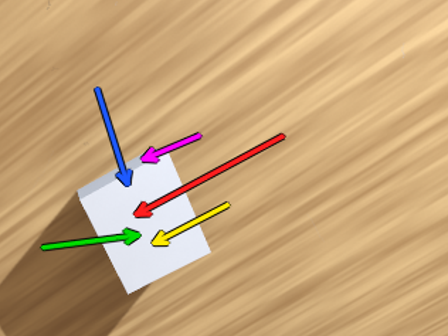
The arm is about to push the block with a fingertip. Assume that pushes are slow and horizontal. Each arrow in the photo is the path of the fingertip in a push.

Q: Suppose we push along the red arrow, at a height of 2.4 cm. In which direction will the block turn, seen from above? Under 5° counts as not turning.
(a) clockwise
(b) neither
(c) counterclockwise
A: c
